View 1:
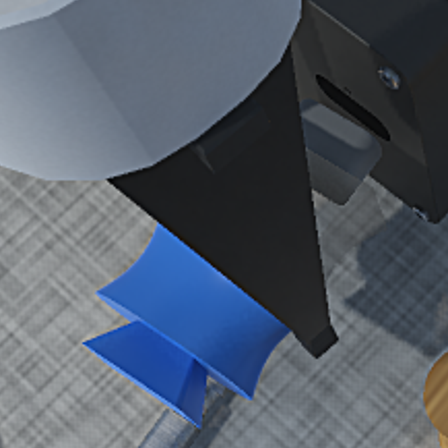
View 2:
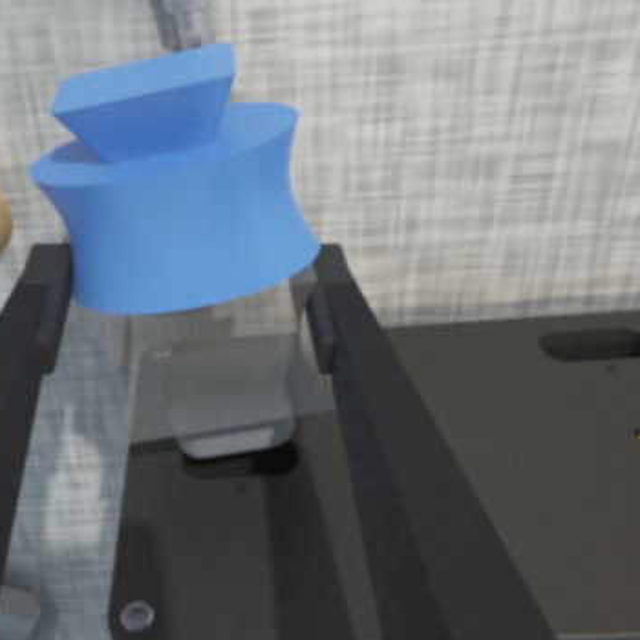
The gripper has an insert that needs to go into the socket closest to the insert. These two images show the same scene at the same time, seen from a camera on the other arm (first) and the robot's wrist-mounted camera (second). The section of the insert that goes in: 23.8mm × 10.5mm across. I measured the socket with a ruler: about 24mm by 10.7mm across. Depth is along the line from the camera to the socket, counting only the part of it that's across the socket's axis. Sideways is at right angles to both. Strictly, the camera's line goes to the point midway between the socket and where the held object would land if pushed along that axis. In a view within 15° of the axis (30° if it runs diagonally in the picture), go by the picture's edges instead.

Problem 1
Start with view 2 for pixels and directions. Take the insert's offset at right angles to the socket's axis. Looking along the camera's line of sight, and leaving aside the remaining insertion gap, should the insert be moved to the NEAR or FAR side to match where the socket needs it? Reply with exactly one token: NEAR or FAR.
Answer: NEAR

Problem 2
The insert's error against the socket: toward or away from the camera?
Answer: Away

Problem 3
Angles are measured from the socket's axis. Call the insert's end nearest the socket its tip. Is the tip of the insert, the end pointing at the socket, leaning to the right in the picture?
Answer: Yes

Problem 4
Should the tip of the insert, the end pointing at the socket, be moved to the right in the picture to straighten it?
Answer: No

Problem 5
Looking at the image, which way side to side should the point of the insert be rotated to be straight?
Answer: Left
